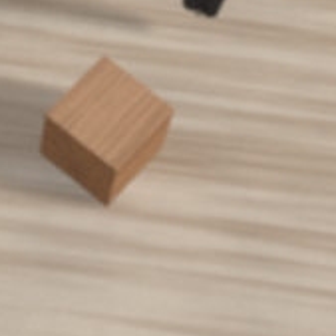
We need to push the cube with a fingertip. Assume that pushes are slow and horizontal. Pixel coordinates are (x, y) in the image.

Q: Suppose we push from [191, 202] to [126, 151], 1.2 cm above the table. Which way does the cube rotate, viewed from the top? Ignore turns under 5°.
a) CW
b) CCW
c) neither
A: c
